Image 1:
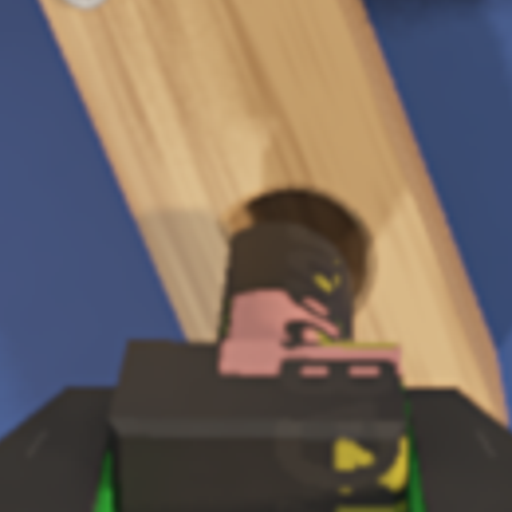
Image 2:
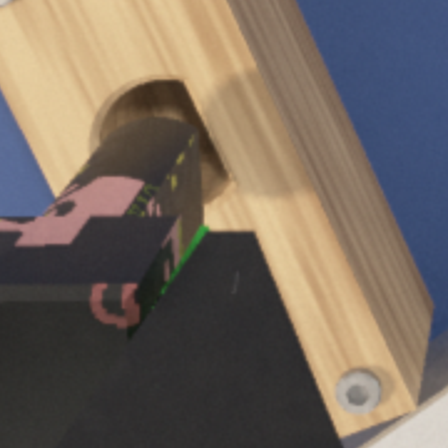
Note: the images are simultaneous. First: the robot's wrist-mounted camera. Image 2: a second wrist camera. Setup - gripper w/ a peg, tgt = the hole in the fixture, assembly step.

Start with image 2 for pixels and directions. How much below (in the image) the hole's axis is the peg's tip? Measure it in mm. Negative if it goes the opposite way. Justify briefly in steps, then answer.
Leading end at [162, 182], hole at [168, 149]
Gap along the axis ≈ 9.3 mm
Pushed straight in, it lands at [180, 153]
Its miss has a component of 4.5 px toward the bottom of the picture
Scale that way ≈ 7.71 px/mm
Offset = 4.5 / 7.71 = 0.6 mm
Answer: 0.6
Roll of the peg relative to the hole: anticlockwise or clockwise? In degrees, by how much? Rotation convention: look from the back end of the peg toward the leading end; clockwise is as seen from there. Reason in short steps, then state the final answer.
Across its leading end, its midline runs from [111, 183] to [212, 182]
Matched to the hole, that would run from [116, 200] to [208, 165]
So it's rolled about 21° clockwise
Answer: clockwise, 21°
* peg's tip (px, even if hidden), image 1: [275, 292]
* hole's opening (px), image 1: [291, 263]
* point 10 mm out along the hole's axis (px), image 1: [289, 300]
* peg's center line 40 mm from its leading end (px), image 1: [262, 479]
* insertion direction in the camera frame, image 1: [0.04, -0.29, 0.96]
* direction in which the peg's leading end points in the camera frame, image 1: [0.03, -0.29, 0.96]
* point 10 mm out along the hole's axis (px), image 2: [147, 180]
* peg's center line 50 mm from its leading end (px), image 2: [17, 403]
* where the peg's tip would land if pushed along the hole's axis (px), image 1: [278, 258]
